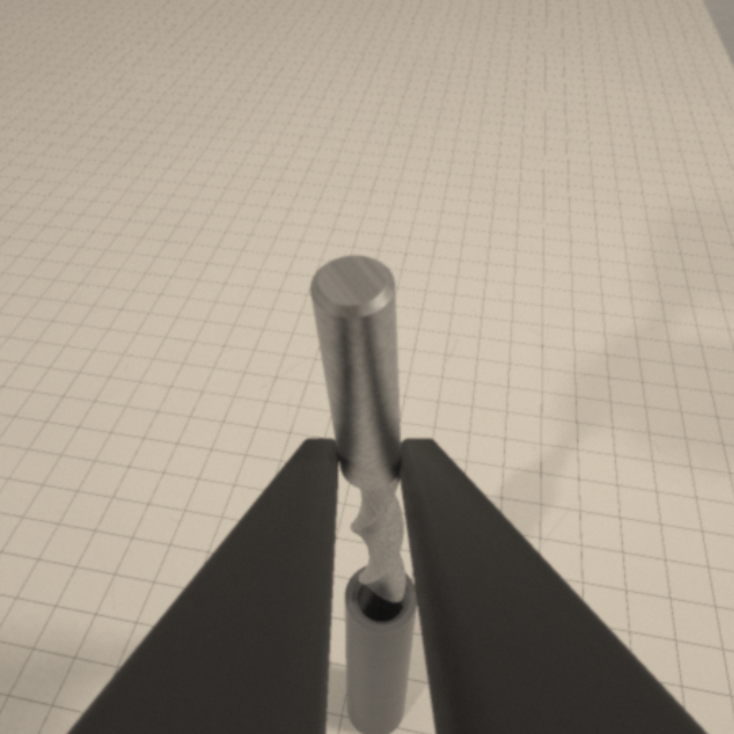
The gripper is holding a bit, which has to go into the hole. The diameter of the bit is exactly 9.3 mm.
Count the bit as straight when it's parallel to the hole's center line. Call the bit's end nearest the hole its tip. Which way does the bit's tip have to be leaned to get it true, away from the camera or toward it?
Toward
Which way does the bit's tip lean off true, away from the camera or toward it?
Away
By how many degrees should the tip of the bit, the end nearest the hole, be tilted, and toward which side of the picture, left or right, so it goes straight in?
3° to the left
